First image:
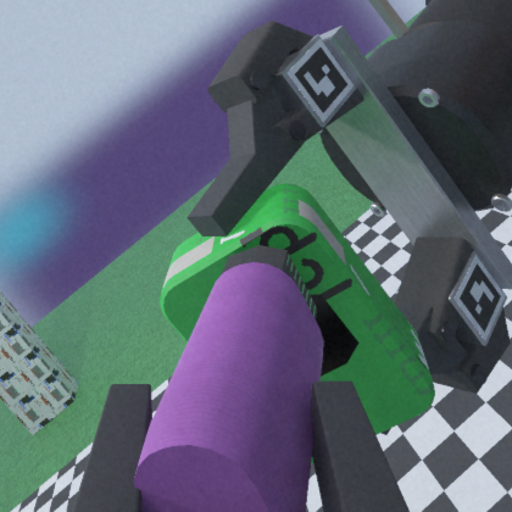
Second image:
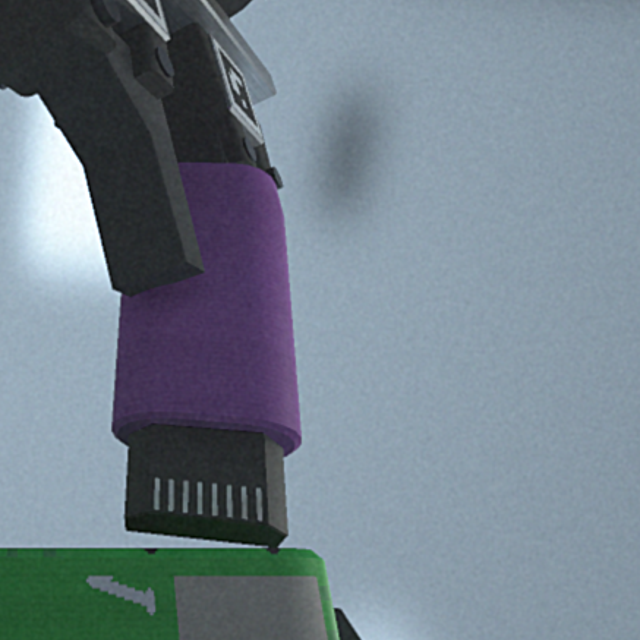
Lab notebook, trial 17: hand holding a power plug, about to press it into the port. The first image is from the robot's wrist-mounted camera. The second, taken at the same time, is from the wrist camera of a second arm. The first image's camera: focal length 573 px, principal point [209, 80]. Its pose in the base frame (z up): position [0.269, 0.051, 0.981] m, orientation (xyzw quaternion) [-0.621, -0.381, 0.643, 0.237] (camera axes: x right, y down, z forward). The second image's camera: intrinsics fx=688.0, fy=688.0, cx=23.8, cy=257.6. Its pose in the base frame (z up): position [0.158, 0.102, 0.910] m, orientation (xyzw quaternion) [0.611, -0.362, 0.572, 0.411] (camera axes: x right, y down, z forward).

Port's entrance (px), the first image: [315, 332]
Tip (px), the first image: [276, 287]
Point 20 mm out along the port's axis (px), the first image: [321, 412]
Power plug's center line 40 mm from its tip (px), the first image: [230, 453]
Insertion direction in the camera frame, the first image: [0.12, -0.27, 0.96]
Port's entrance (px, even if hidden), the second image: [81, 556]
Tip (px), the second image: [203, 530]
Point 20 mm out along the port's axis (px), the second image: [75, 391]
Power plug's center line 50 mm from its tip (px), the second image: [202, 197]
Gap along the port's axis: 2.8 mm
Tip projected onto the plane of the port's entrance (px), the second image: [206, 556]
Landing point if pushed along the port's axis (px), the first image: [276, 279]
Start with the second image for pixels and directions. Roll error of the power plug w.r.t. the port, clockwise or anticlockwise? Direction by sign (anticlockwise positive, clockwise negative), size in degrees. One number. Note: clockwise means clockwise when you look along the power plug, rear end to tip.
-9
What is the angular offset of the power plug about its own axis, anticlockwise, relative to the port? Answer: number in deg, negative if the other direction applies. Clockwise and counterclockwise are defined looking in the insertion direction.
-9
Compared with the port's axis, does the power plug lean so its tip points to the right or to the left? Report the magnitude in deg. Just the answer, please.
Left, 7°
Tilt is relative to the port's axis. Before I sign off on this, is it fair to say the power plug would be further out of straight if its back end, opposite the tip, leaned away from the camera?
Yes
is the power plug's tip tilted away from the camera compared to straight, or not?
no
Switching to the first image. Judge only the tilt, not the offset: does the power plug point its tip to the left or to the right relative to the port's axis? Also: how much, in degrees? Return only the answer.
Right, 8°
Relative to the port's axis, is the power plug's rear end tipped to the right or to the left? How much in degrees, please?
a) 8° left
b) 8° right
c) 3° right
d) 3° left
a
